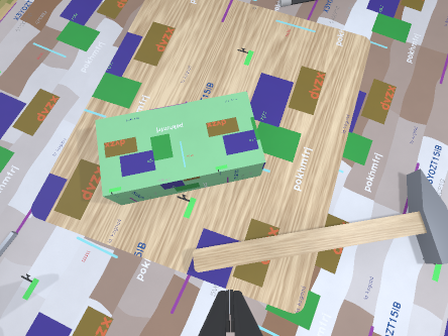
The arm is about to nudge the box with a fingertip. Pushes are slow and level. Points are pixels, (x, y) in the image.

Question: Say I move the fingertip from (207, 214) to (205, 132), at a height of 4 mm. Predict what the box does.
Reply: It slides, and turns counterclockwise by about 35° (seen from above).

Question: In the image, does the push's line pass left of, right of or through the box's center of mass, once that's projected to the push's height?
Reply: Right of it

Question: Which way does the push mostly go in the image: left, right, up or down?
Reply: up
